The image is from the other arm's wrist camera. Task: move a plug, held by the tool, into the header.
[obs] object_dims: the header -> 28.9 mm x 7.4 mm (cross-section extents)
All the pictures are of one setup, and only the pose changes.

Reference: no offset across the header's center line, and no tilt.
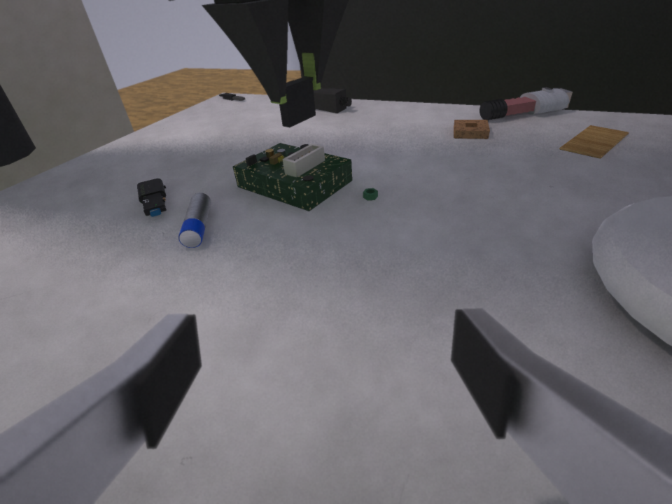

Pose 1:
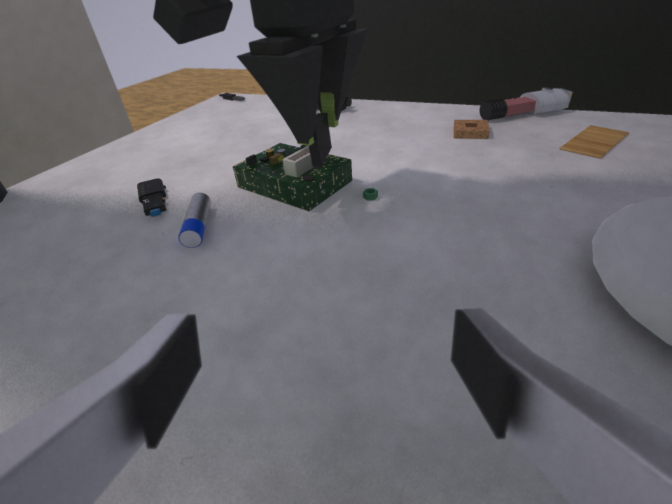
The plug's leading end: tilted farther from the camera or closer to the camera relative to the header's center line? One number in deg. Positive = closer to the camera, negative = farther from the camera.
-3
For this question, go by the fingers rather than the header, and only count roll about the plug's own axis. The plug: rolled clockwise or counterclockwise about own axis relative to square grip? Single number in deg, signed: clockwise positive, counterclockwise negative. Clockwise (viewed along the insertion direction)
-13
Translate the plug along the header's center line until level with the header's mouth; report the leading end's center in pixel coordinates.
[322, 158]

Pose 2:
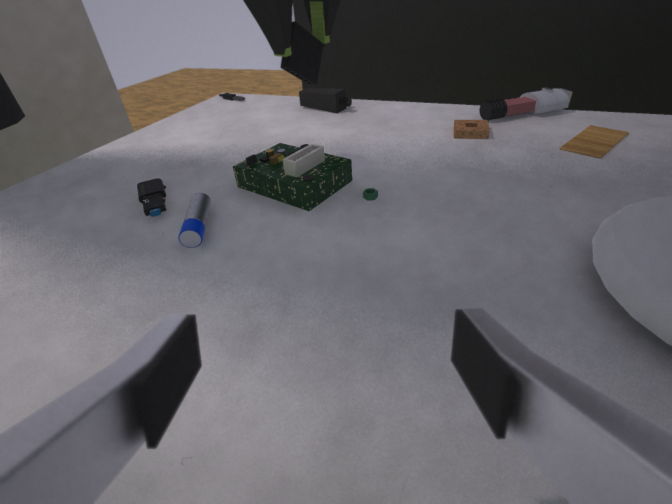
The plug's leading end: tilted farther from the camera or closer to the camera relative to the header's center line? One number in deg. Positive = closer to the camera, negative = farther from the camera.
+29
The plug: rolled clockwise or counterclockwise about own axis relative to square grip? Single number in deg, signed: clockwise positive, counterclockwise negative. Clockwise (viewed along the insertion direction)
-2
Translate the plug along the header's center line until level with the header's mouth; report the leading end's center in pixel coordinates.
[308, 157]

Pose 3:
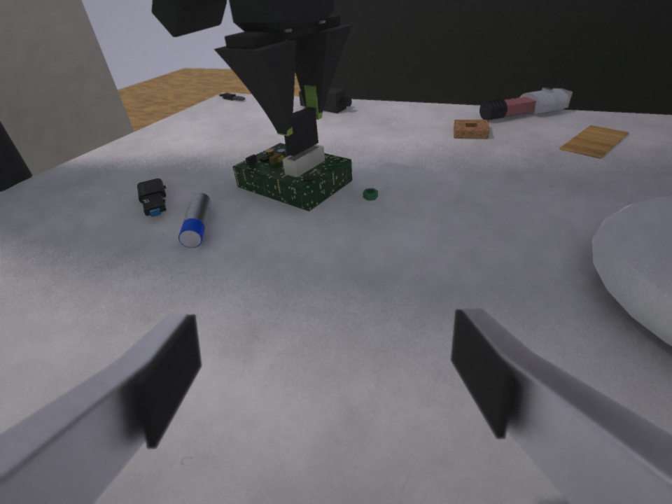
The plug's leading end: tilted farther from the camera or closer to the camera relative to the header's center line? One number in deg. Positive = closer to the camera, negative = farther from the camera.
0
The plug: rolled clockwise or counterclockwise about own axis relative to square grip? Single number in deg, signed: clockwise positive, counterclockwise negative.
+3
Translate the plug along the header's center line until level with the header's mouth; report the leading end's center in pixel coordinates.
[303, 152]

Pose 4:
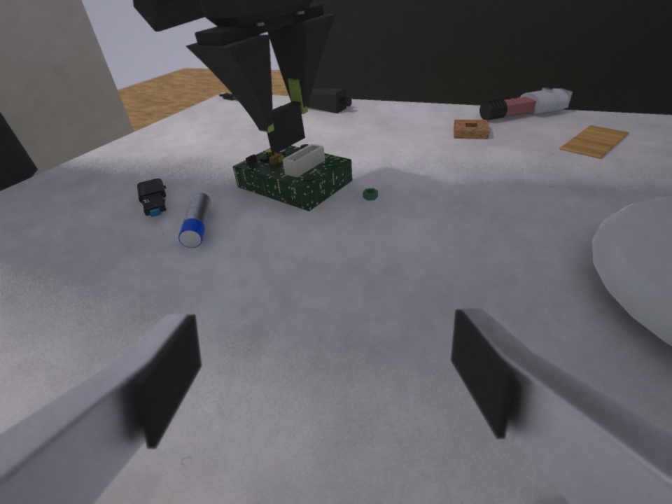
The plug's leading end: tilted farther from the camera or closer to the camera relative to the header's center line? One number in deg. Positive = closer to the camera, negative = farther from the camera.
-2
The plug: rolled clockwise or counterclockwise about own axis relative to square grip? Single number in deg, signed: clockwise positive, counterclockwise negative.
+4
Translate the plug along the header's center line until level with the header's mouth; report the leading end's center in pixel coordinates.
[290, 155]

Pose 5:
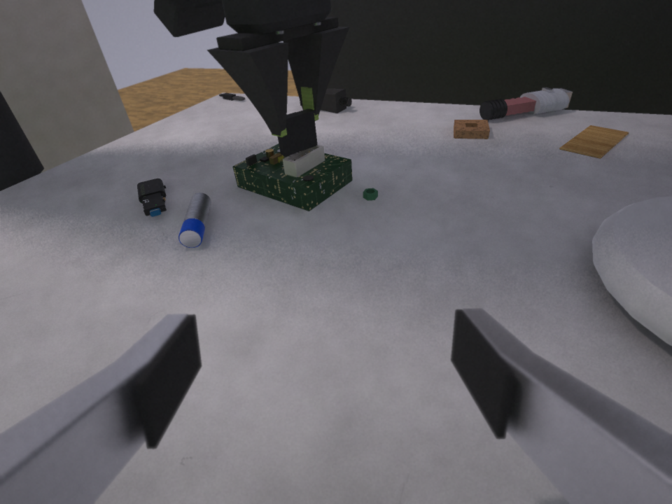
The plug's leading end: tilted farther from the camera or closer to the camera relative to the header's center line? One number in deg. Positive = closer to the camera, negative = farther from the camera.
0
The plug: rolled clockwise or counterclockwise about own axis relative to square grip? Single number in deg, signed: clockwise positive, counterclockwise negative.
+17
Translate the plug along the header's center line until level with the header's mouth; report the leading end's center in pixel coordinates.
[299, 153]

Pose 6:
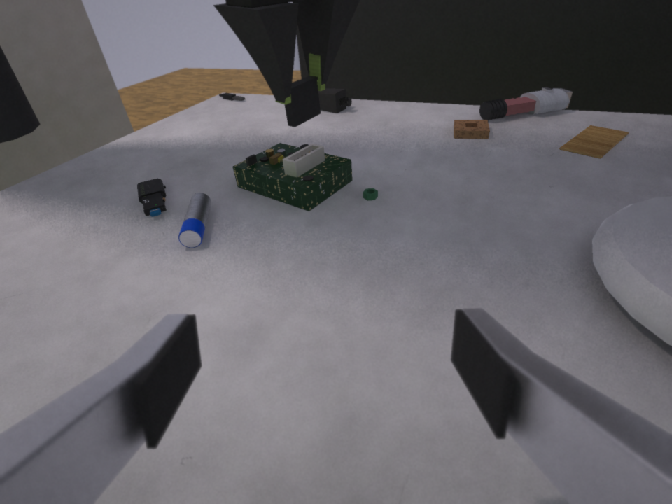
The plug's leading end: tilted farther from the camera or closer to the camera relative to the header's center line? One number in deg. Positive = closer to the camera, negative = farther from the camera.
-3
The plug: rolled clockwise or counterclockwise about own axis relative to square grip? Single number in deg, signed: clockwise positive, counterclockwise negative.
0
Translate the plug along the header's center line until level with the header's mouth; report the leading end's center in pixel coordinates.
[308, 148]

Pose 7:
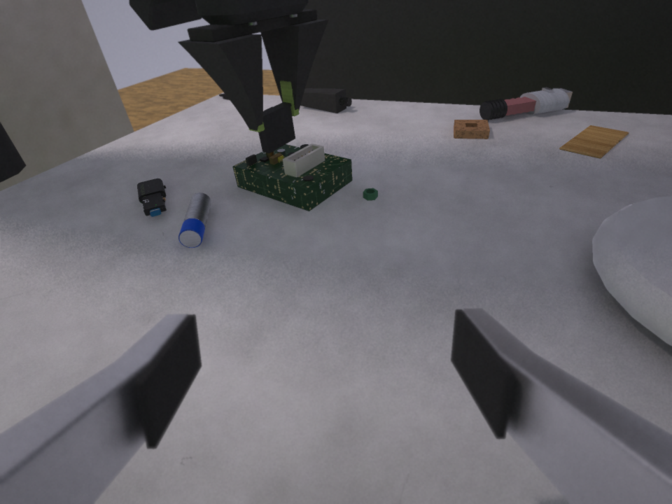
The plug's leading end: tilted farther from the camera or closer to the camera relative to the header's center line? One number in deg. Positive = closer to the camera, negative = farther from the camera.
-2
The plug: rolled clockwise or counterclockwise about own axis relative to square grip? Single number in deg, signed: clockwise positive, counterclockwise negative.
0
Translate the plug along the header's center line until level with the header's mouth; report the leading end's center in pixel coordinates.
[281, 155]
